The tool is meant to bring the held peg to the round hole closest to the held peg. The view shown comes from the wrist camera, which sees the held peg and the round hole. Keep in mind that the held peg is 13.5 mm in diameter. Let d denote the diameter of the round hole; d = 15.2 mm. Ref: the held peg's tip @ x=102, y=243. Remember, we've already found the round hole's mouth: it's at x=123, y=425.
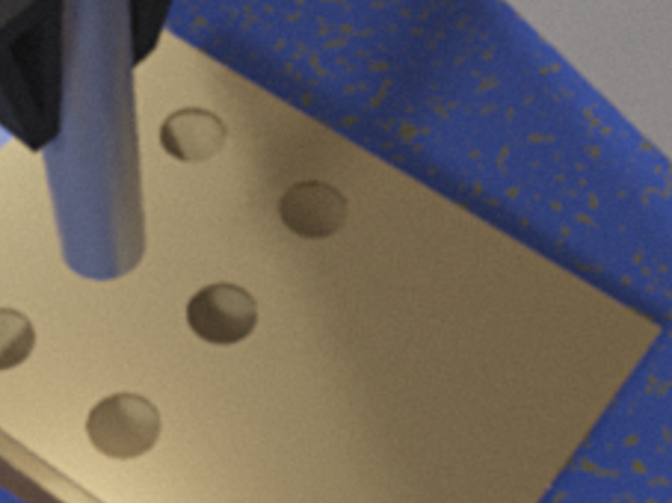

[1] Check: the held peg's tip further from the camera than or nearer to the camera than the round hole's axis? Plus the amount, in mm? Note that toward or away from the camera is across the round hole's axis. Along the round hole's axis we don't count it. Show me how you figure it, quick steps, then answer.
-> Tip at x=102, y=243, round hole at x=123, y=425
Gap along the axis ≈ 61.0 mm
Pushed straight in, it lands at x=124, y=426
Its miss has a component of 0.8 px nearer to the camera
Scale that way ≈ 4.39 px/mm
Offset = 0.8 / 4.39 = 0.2 mm
So: nearer, 0.2 mm
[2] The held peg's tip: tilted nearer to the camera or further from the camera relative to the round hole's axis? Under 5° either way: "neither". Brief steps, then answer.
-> If it were straight, the held peg would be seen about 36° from end-on
It's seen about 37° from end-on
Its rear end leans 37 - 36 = 1° further from the camera, so its tip points nearer to the camera
So: neither
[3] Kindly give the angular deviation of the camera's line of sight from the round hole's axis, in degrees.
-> 27°
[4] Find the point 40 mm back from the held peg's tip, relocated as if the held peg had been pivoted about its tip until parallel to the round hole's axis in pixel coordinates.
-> x=79, y=42
